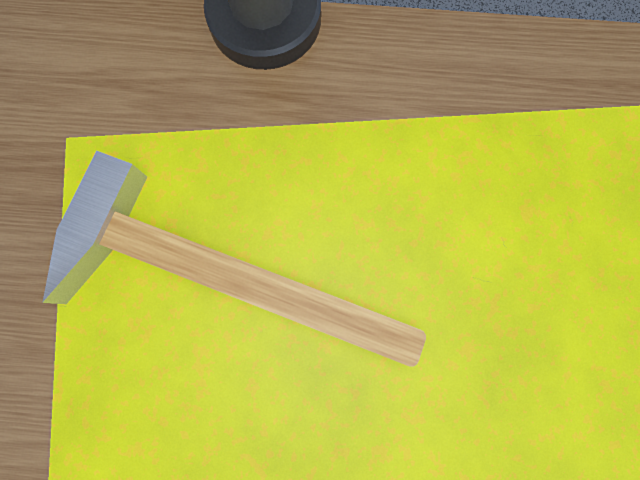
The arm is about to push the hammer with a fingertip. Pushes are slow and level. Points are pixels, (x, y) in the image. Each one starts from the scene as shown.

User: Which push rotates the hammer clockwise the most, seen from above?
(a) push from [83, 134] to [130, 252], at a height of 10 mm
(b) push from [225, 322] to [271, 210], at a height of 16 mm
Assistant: (a)
